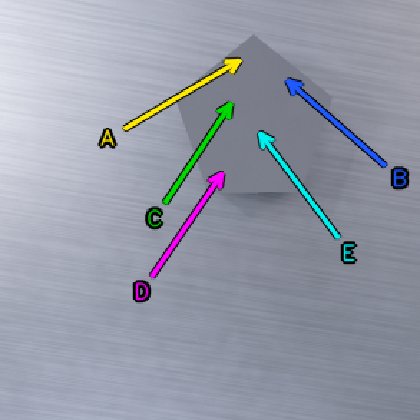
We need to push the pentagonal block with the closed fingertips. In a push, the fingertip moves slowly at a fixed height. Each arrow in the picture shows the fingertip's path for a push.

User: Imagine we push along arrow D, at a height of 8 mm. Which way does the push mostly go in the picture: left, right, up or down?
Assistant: up

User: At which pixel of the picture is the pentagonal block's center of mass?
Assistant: [253, 126]

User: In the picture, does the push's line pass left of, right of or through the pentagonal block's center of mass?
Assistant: Through it

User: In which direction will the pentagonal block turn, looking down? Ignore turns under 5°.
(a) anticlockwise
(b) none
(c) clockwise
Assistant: b
